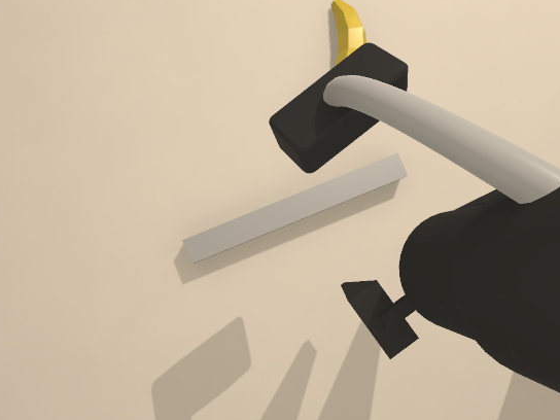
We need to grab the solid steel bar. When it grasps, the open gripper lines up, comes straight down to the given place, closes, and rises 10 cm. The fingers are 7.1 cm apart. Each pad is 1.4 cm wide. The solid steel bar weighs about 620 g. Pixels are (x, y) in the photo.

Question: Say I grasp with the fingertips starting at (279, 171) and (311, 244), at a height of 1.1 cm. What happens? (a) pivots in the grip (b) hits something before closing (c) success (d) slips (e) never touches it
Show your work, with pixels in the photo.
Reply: Way in: clear.
The fingers overlap it by 0.6 cm from their tips.
Width at the pads: 2.2 cm
Once gripped, the pads press on it head-on.
Weight: about 620 g
Center of mass: (294, 208), 0.1 cm horizontally from the middle of where it's gripped
The pads can hold that.
Answer: c
